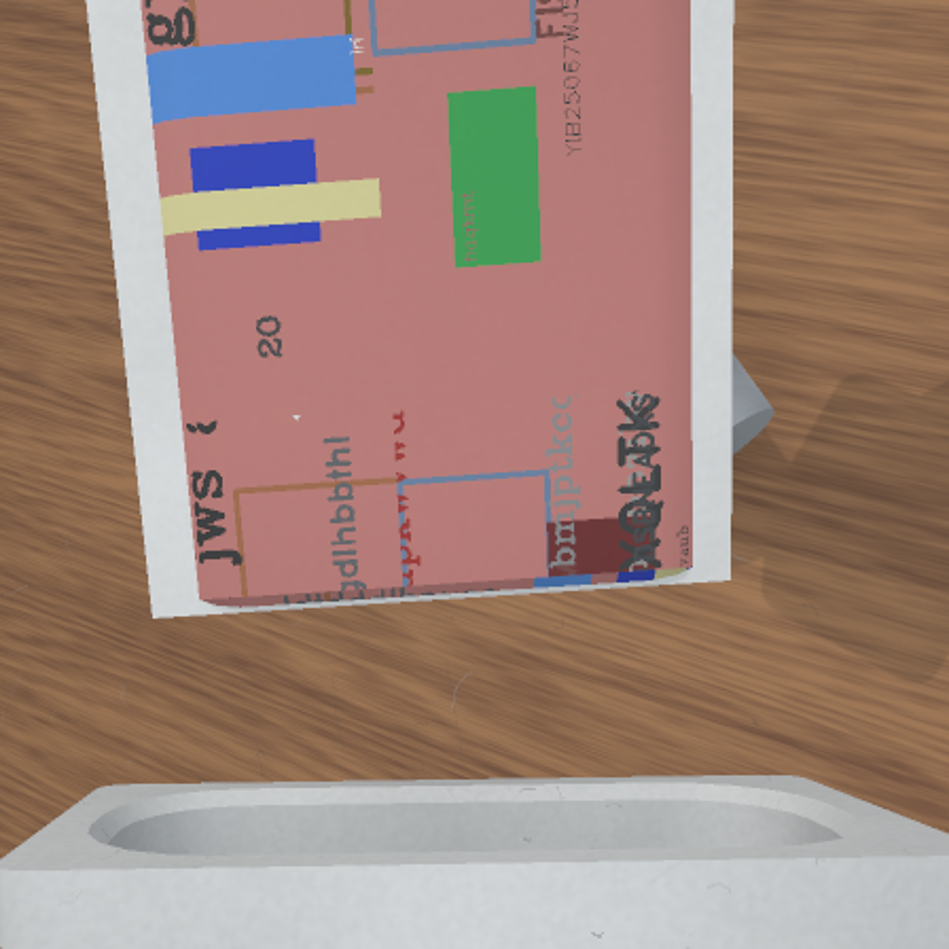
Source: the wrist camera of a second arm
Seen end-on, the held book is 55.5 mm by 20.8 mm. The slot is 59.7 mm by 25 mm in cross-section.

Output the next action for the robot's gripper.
Swing the held book's rear end 3° right and 3° away from the camera, pivoting on its tip. Move the held book 0.003 m right and 0.023 m toward the camera. Then guide it straight in.

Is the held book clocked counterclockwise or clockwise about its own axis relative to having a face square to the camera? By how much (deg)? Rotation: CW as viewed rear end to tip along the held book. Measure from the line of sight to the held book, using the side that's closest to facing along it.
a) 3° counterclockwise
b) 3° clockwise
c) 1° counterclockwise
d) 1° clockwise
a

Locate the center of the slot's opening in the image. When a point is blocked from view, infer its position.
(469, 813)

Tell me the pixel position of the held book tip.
(440, 594)

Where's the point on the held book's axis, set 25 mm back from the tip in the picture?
(427, 335)

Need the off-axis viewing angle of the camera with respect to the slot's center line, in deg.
79

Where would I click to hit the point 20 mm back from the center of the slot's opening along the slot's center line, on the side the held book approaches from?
(470, 572)

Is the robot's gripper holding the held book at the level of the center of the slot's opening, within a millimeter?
No

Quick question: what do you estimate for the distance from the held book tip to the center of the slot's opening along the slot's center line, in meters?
0.018

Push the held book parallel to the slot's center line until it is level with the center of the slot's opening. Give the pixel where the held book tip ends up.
(440, 770)

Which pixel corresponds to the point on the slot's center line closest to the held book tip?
(470, 592)
